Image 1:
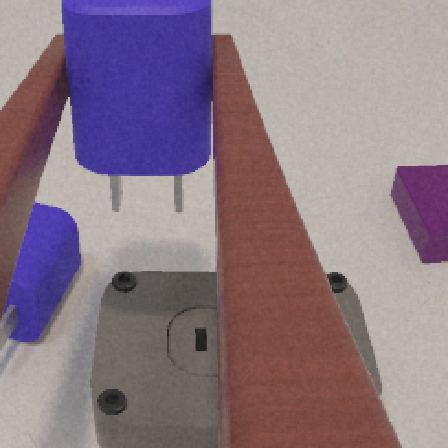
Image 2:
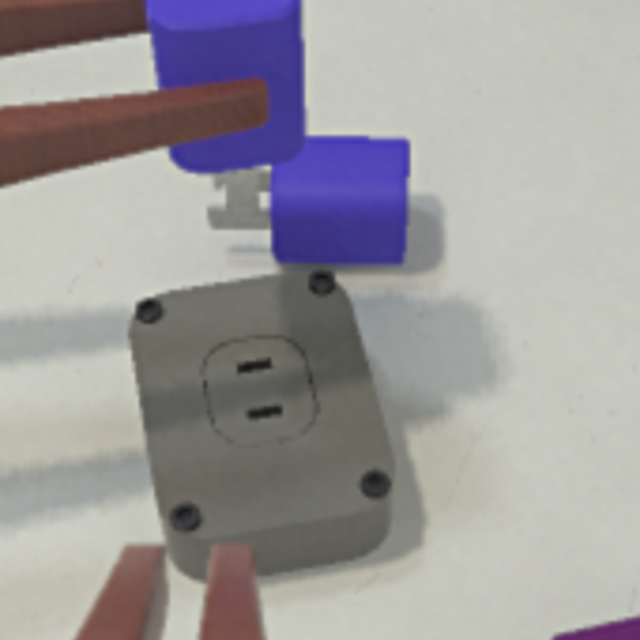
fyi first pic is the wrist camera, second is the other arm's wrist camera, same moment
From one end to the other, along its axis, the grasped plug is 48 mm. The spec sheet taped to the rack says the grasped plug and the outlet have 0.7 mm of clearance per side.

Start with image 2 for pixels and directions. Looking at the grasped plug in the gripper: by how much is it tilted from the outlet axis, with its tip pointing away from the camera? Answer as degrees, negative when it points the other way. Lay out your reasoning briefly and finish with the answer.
If it were straight, the grasped plug would be seen about 45° from end-on
It's seen about 47° from end-on
Its back end leans 47 - 45 = 2° away from the camera, so its tip points toward the camera
So: -2
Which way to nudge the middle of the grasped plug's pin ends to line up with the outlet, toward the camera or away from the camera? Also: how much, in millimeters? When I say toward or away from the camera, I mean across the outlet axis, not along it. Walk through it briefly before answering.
Image 2: tip at x=238, y=189, outlet at x=259, y=389
Image 1: tip at x=148, y=204, outlet at x=227, y=339
Let g be the gap along the axis, d the offset away from image 2's camera, and s the offset to the right in image 2
s ≈ -1.0 mm
In image 2 it looks 39.4 mm out along the axis: 0.6 g + 0.8 d = 39.4
In image 1 it looks -18.6 mm across the axis (right is positive): -1.0 d = -18.6
Solving: g = 40.9 mm, d = 18.6 mm
So: Toward, 18.6 mm
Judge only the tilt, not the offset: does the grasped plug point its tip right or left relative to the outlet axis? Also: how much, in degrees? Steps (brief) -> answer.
Tip at x=238, y=189
30 mm back along its center line: x=227, y=63
If it were straight, that would be at x=228, y=67
The difference has a component of 0.4 px left
At about 5.6 px/mm, that's 0.4 / 5.6 = 0.1 mm
Its back end leans asin(0.1 / 30) = 0° that way
So: 0 degrees
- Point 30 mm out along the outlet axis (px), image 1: x=235, y=248
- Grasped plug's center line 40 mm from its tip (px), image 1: x=140, y=25
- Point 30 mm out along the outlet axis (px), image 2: x=252, y=298
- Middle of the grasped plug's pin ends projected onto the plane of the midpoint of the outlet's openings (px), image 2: x=249, y=322
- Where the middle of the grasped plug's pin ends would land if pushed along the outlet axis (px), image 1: x=149, y=335
